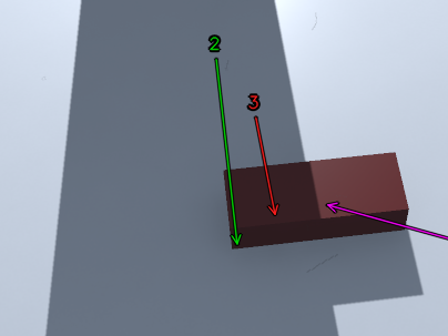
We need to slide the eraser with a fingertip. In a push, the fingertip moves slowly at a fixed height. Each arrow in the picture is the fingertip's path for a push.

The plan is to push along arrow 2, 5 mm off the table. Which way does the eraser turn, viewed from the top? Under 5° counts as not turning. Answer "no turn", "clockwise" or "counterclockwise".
counterclockwise
